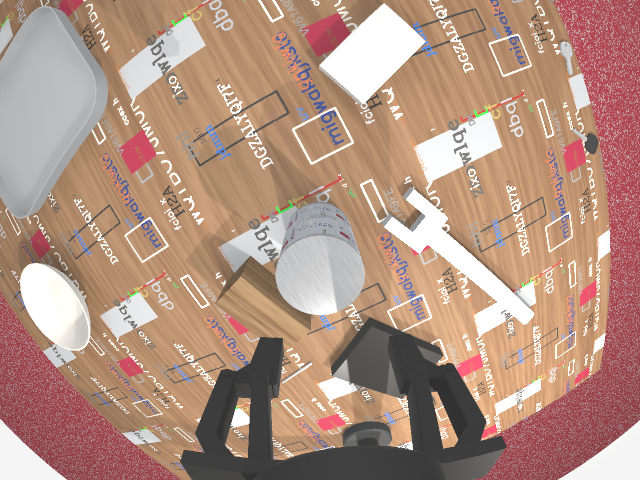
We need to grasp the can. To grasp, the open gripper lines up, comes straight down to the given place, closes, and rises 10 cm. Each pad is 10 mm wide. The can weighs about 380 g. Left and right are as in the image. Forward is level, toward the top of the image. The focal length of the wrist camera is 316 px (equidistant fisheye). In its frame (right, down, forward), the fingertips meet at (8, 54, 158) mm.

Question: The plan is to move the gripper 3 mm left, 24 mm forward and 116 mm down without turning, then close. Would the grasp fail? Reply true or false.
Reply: true

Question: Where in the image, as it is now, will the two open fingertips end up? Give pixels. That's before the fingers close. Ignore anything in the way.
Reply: (290, 229) and (358, 229)

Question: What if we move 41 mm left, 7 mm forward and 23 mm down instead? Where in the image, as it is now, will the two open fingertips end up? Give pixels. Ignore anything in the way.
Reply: (217, 308) and (310, 310)

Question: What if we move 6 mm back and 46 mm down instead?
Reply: (289, 307) and (373, 306)

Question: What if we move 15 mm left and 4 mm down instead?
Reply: (255, 339) and (359, 339)

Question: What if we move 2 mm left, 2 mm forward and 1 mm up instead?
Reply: (279, 342) and (386, 340)

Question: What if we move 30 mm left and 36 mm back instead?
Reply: (237, 388) and (329, 390)

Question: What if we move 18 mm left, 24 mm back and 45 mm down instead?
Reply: (264, 328) and (345, 328)
